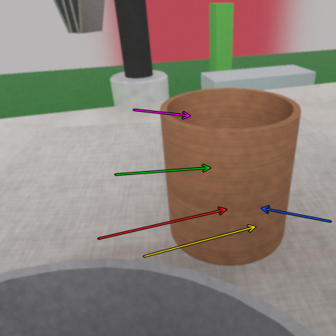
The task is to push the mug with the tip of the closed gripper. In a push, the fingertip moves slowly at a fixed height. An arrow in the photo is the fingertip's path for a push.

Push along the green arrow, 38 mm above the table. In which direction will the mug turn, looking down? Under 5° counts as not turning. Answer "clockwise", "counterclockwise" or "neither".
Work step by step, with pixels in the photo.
The push goes from (115, 174) to (209, 167).
In the photo, it goes mostly right.
The center of mass is at (223, 174). Projected to the push's height, it's at (223, 166).
The push's line passes through the center of mass.
Pushing right, through the center of mass, slides it with almost no turn.
Answer: neither
